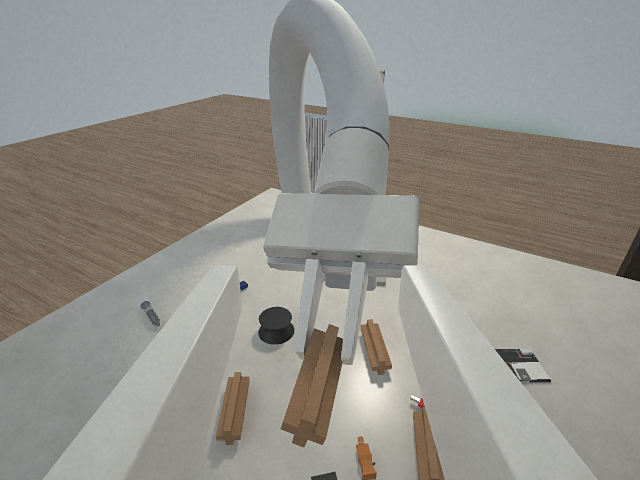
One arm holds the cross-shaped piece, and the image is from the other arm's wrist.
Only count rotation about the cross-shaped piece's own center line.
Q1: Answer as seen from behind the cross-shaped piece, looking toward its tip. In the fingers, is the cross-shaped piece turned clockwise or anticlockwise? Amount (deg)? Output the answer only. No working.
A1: anticlockwise, 19.4°

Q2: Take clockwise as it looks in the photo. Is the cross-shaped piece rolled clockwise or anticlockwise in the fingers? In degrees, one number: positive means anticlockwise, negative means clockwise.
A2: -19.4

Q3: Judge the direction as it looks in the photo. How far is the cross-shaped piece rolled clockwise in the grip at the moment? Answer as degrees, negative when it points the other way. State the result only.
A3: 19.4
